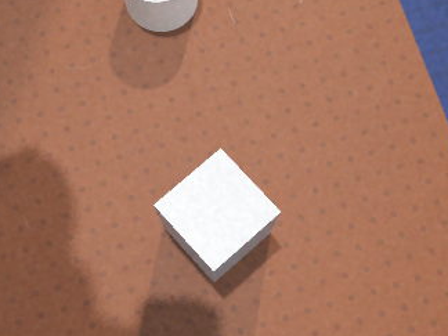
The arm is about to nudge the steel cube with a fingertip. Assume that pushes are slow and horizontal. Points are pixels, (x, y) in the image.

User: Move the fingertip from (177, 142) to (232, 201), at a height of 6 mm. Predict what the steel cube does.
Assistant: It slides, and turns clockwise by about 15° (seen from above).
